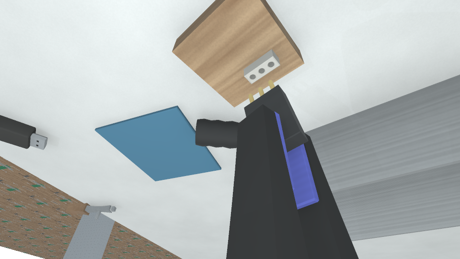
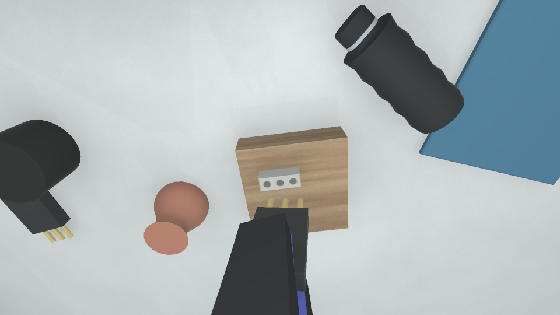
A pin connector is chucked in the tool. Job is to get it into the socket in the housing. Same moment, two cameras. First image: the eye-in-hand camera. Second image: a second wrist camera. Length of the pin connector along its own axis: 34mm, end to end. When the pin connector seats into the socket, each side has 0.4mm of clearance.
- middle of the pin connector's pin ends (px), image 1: (260, 89)
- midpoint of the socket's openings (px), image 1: (261, 71)
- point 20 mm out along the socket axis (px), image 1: (265, 99)
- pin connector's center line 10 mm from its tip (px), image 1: (265, 103)
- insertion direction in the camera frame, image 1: [0.03, -0.75, 0.66]
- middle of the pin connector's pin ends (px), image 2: (285, 200)
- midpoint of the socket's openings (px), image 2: (280, 183)
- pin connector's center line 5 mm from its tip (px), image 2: (284, 208)
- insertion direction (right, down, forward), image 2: [-0.01, -0.46, 0.89]
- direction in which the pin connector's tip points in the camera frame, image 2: [0.13, -0.44, 0.89]
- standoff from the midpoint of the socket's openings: 12 mm
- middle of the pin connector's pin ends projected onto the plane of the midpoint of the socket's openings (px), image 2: (284, 183)
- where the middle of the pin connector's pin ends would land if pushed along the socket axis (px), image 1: (258, 73)
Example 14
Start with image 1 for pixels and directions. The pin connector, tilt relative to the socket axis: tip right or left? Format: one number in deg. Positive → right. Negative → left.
-8.2
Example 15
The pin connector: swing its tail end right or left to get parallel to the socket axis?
left
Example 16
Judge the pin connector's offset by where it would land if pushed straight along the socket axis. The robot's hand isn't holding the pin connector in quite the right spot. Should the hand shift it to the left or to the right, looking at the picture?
It should shift it to the right.
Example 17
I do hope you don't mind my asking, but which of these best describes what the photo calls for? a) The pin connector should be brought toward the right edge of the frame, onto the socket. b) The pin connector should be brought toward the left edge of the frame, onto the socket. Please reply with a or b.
a
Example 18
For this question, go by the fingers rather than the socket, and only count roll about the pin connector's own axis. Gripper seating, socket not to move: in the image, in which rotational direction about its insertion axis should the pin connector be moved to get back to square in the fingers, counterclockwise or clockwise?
Counterclockwise
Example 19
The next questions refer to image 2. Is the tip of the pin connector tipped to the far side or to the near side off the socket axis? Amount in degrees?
far side, 1.6°
